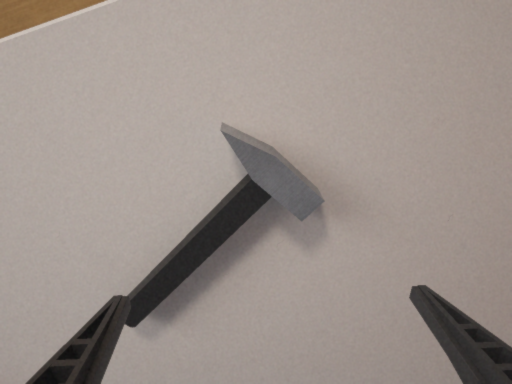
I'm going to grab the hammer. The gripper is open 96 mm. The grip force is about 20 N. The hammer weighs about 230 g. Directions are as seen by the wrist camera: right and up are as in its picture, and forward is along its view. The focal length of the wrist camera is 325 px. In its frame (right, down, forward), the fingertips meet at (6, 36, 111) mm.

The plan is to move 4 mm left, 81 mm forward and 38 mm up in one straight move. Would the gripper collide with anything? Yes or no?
No

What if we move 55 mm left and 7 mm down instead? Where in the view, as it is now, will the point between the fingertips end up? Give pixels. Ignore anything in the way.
(111, 317)

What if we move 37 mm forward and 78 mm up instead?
(268, 98)

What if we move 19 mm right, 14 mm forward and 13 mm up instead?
(320, 251)

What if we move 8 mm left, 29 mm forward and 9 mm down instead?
(251, 295)

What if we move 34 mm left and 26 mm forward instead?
(188, 276)

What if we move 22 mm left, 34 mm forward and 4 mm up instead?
(219, 262)

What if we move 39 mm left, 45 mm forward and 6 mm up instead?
(187, 253)

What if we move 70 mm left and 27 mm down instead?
(69, 373)
